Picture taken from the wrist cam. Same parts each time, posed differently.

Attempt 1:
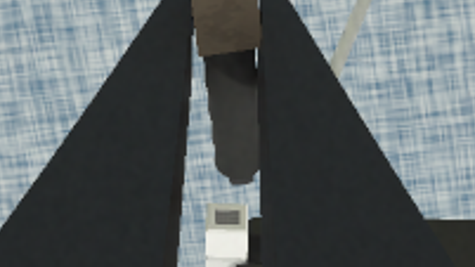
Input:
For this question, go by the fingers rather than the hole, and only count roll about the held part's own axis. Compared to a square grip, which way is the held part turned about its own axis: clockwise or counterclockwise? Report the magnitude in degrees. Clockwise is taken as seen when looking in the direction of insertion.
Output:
counterclockwise, 9 degrees
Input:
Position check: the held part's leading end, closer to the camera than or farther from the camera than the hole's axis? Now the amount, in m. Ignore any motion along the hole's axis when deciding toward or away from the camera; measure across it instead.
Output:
farther, 0.0009 m
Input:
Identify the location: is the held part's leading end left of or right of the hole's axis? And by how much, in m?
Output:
right, 0.0019 m
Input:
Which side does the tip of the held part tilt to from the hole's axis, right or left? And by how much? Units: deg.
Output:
right, 4 degrees
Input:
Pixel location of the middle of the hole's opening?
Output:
[227, 216]

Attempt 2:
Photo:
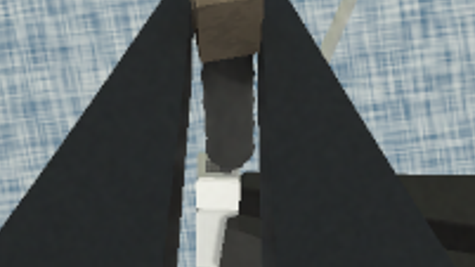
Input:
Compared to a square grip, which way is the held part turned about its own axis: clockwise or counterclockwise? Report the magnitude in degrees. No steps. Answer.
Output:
counterclockwise, 12 degrees
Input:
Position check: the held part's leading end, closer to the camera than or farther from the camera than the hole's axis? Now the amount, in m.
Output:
closer, 0.0002 m
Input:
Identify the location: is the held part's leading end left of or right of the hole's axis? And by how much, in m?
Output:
right, 0.0018 m
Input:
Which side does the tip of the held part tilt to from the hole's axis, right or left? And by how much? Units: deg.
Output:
right, 2 degrees
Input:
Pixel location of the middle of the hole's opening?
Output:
[218, 165]

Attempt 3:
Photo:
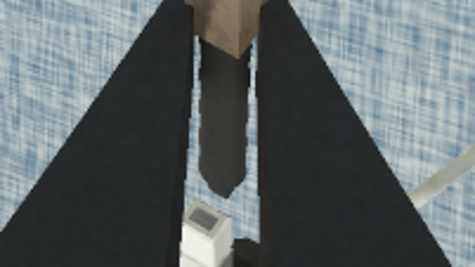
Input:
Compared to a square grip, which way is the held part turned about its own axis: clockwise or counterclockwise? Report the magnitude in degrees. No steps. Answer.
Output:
clockwise, 32 degrees
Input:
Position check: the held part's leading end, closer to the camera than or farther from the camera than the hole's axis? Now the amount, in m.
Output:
farther, 0.0034 m
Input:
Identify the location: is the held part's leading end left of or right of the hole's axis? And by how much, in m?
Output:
right, 0.0028 m
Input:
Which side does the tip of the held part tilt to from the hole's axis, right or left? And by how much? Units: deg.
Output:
left, 2 degrees
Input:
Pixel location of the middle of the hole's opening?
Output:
[203, 218]

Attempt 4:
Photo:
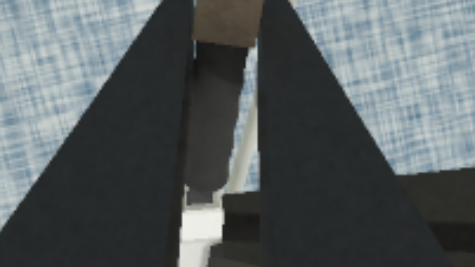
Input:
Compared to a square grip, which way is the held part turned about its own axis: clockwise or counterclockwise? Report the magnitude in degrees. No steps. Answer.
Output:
clockwise, 3 degrees
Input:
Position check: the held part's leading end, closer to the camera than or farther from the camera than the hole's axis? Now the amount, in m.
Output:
closer, 0.0011 m
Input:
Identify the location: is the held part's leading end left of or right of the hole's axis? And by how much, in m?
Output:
0.0000 m
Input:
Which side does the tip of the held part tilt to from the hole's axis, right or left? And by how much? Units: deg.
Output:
left, 5 degrees
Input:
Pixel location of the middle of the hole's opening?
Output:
[199, 196]

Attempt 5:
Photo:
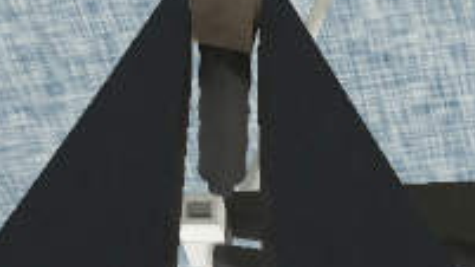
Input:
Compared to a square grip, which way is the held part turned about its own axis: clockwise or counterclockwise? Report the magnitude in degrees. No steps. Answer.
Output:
clockwise, 11 degrees
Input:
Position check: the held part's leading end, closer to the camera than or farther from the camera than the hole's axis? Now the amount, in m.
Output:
farther, 0.0010 m
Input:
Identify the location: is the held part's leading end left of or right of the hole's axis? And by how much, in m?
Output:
right, 0.0039 m
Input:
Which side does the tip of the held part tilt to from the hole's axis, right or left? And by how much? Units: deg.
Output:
left, 9 degrees
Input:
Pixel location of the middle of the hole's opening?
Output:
[198, 209]

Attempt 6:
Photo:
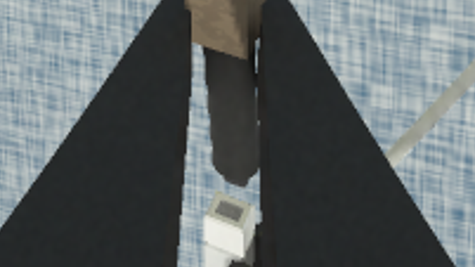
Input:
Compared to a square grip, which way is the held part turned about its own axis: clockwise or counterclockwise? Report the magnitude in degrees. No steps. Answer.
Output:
clockwise, 20 degrees
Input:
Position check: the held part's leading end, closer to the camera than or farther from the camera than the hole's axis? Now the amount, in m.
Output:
farther, 0.0001 m
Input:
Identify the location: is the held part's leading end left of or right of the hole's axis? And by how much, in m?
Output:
right, 0.0011 m
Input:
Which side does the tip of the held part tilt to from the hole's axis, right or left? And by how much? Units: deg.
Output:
right, 2 degrees
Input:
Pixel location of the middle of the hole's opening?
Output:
[229, 210]
